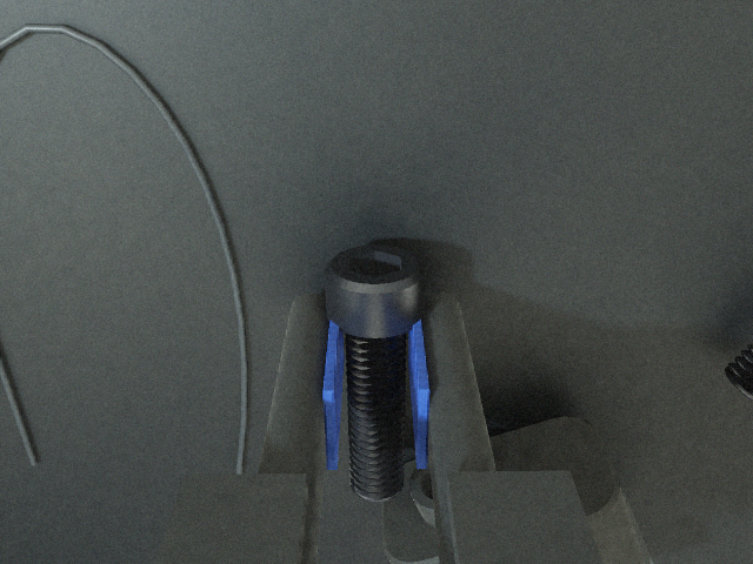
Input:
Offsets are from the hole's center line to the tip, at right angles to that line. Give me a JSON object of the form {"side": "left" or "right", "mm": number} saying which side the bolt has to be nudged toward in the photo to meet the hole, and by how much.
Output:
{"side": "right", "mm": 18.8}

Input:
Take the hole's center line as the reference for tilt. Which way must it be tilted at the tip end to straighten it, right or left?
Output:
right

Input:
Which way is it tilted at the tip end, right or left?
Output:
left
